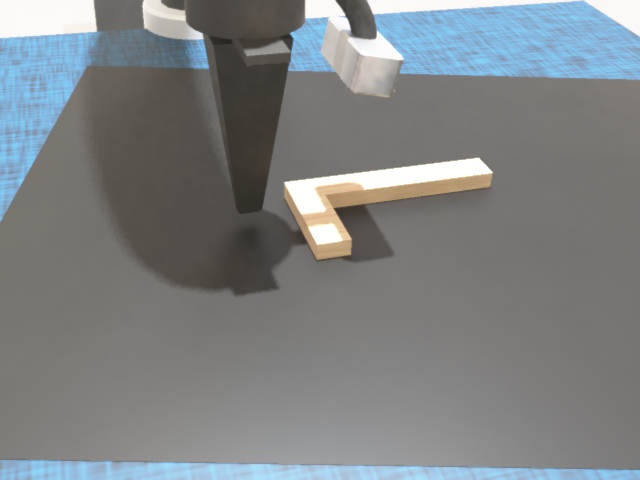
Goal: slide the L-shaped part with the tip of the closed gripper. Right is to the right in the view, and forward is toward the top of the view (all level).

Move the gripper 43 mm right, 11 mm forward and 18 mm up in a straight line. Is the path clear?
Yes.
